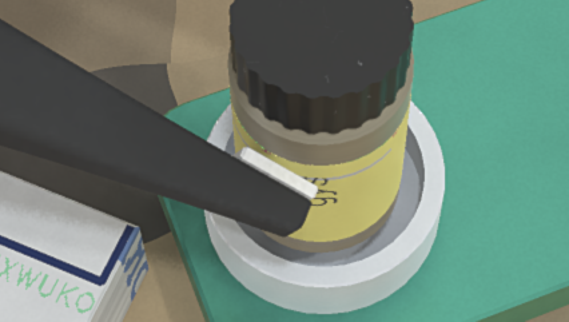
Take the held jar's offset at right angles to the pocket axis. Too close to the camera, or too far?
Too close.
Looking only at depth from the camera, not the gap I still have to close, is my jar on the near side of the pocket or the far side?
It's on the near side.
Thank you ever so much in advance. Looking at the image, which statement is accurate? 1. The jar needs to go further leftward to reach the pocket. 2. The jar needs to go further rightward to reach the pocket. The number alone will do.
2
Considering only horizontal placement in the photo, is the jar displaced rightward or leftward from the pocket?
It's displaced leftward.
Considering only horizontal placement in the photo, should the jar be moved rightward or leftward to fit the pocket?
It should be moved rightward.
